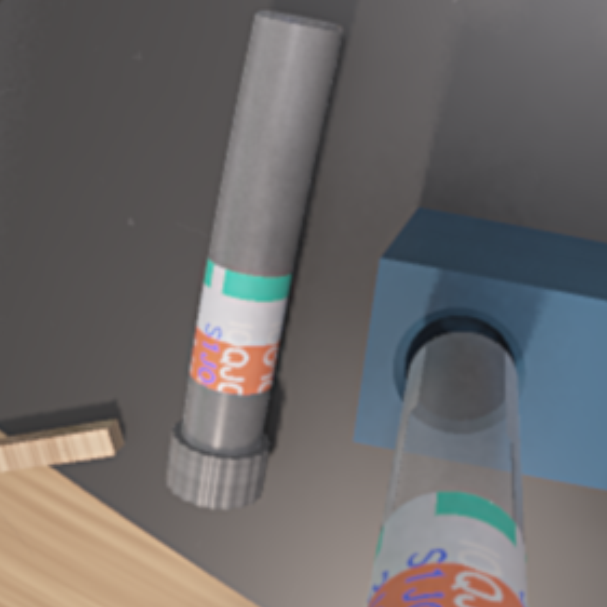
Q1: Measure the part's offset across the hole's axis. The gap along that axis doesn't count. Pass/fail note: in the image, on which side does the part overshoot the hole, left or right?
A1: Right
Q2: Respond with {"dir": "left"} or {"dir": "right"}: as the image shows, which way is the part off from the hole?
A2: {"dir": "right"}
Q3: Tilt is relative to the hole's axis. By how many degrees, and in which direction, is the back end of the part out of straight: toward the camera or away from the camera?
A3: 4°, away from the camera
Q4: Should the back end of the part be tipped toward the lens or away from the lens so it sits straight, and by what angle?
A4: Toward the lens, 4°
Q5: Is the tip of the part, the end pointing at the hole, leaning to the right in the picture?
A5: No
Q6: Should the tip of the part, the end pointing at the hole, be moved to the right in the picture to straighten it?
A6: Yes
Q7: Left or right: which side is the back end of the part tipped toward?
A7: Right
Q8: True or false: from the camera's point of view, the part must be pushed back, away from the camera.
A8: True
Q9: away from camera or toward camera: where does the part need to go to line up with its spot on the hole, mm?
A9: away from camera, 1.1 mm
